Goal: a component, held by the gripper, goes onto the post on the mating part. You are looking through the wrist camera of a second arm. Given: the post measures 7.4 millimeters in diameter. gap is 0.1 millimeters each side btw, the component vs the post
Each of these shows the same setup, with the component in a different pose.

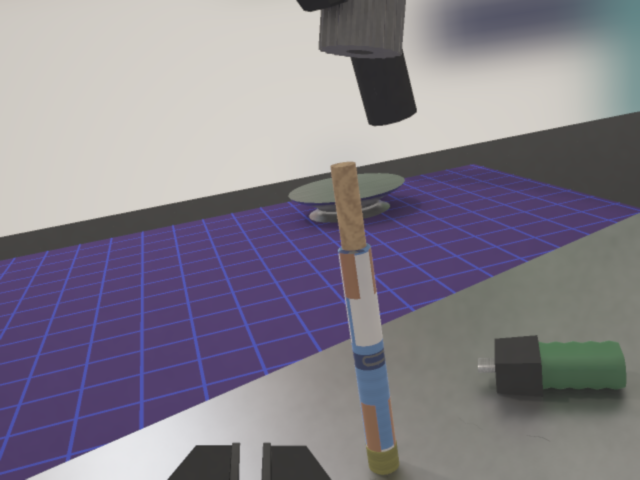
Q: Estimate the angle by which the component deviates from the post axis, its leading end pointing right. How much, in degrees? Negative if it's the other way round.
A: -12

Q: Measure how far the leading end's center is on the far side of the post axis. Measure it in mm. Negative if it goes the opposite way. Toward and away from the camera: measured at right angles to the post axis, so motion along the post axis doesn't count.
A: 3.2
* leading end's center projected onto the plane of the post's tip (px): [372, 158]

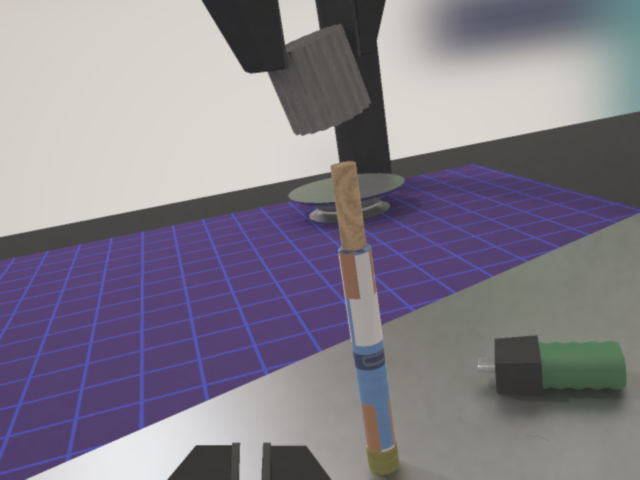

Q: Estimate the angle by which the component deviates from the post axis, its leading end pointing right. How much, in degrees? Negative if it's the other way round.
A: 14

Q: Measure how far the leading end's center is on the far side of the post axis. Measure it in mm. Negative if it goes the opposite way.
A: -0.9
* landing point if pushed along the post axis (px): [338, 165]

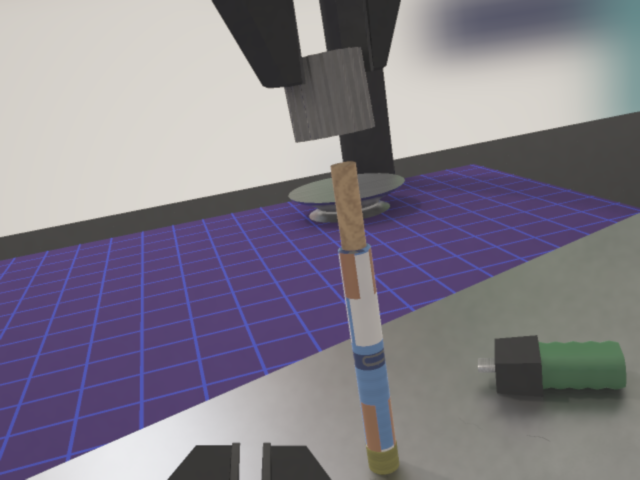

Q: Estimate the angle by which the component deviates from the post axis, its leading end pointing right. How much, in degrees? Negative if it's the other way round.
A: 3

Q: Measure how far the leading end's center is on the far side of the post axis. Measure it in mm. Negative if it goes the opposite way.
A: 1.1
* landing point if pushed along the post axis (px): [339, 164]

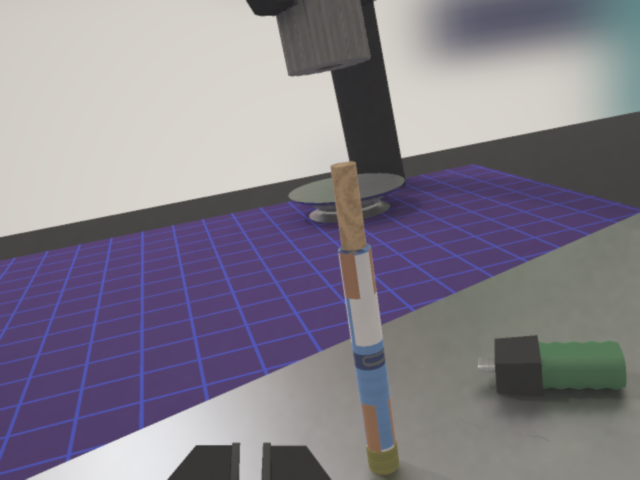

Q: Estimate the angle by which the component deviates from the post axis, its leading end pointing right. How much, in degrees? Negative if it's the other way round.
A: 3

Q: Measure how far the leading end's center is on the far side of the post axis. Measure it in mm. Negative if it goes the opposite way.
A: 0.0
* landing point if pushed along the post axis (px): [342, 164]
